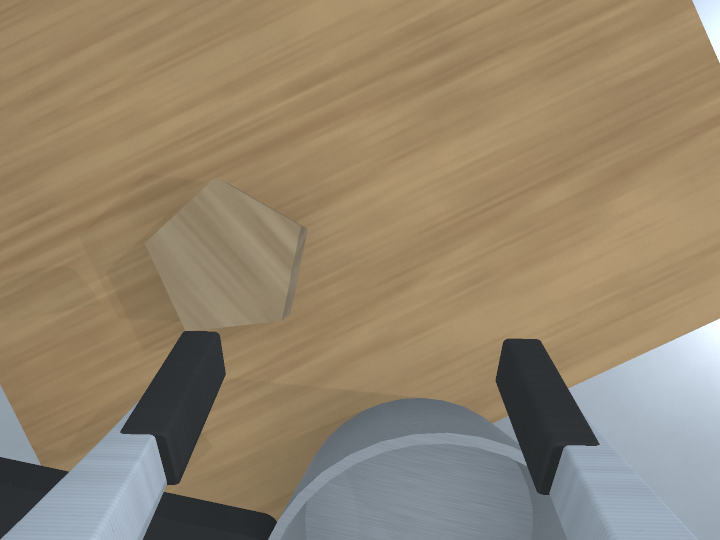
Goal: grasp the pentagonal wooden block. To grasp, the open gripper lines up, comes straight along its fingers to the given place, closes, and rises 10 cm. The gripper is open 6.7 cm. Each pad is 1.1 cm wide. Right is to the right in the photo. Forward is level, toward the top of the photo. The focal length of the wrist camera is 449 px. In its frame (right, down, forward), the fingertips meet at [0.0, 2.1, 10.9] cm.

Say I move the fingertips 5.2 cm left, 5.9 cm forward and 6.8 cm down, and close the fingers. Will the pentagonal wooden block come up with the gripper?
No

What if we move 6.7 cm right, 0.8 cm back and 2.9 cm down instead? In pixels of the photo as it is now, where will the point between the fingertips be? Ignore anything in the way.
[581, 363]

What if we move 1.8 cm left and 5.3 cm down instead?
[311, 323]
